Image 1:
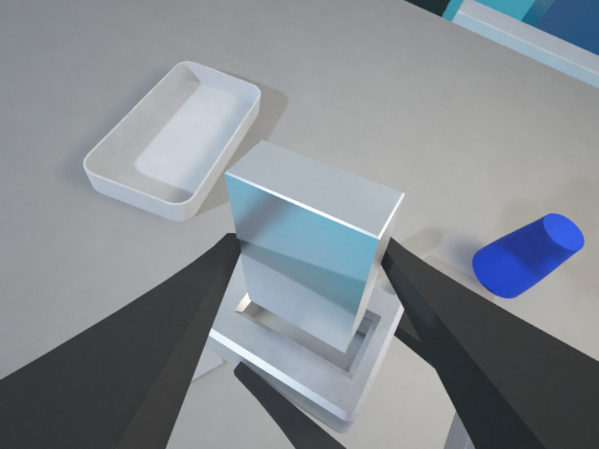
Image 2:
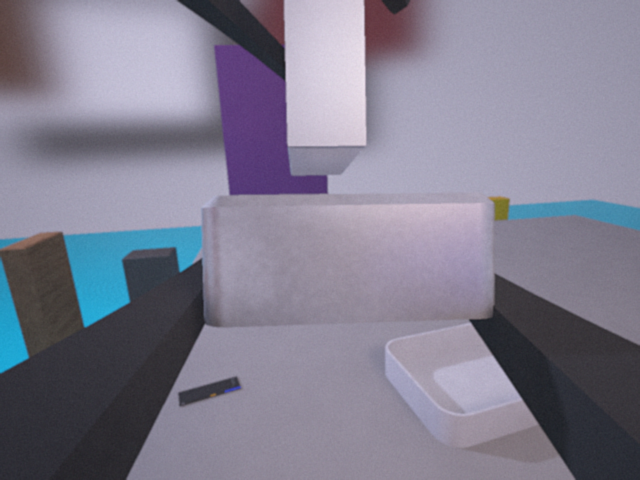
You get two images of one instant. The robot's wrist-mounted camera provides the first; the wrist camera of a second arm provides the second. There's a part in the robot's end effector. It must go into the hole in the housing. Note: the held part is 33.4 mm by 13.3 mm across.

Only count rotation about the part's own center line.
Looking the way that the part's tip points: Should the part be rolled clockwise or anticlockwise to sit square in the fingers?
anticlockwise
